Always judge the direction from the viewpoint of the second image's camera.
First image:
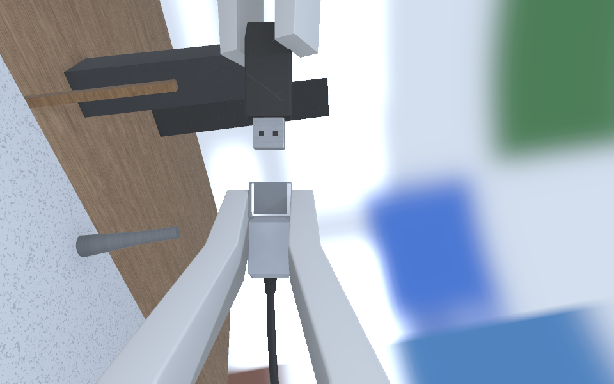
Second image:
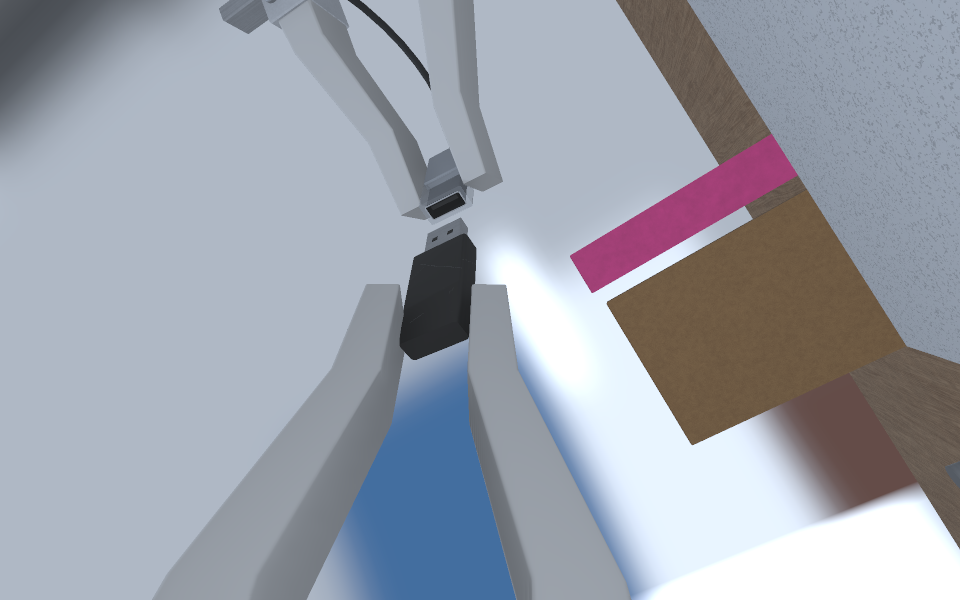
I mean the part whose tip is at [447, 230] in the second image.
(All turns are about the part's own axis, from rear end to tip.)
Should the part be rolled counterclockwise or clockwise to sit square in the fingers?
Clockwise

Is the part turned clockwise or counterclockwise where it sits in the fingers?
Counterclockwise
